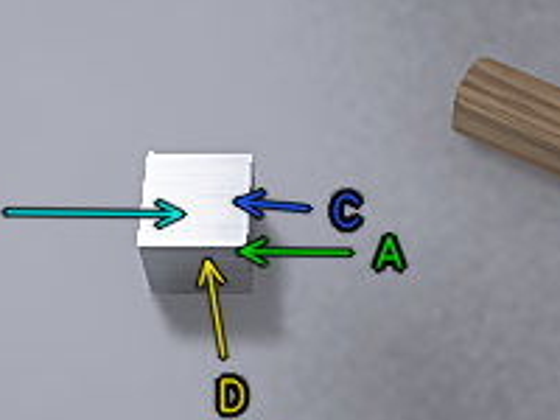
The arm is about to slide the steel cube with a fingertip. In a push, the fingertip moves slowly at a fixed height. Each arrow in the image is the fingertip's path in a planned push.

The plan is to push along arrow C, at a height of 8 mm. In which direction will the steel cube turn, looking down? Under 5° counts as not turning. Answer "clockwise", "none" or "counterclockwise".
counterclockwise
